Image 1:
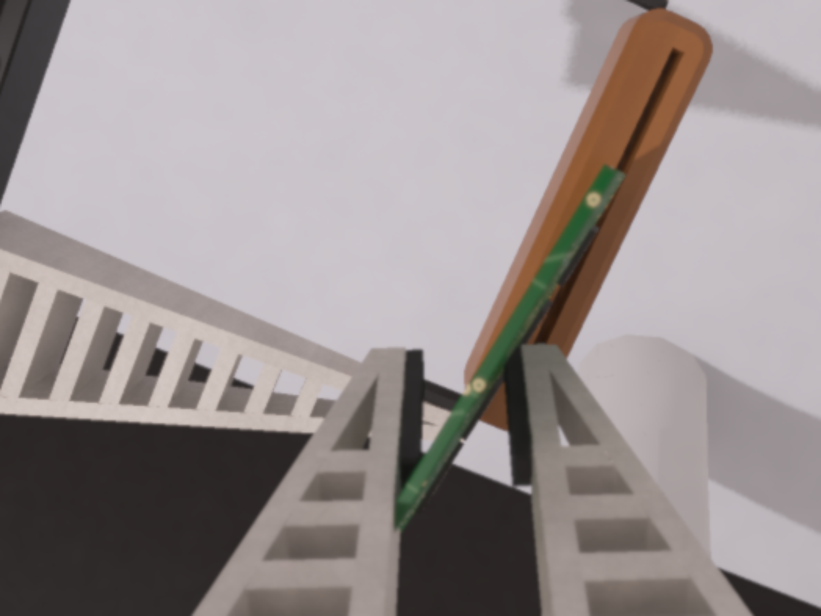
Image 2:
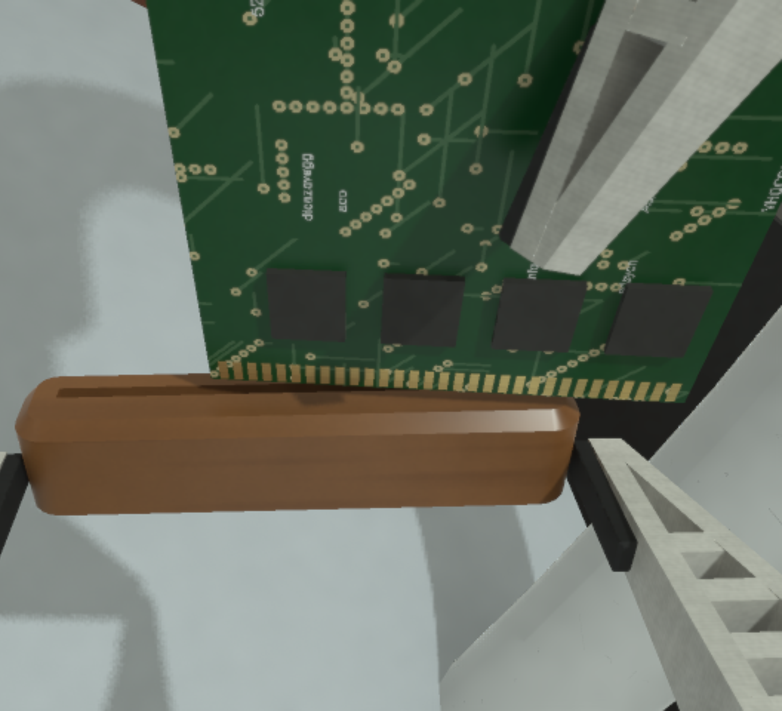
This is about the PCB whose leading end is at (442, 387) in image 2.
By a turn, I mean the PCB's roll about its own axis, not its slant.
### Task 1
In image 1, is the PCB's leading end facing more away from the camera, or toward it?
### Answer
away
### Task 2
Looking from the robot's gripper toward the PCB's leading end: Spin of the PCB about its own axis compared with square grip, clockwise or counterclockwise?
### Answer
clockwise
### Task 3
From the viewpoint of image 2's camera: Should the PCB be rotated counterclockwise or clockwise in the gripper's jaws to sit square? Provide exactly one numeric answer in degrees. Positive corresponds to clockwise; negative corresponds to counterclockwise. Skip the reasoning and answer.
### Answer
-32
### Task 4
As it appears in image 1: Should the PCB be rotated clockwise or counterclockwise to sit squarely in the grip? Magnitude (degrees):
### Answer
32° counterclockwise
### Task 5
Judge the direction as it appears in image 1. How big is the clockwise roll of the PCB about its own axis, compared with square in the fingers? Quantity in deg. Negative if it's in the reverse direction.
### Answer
+32
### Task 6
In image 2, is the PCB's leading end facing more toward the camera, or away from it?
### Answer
away
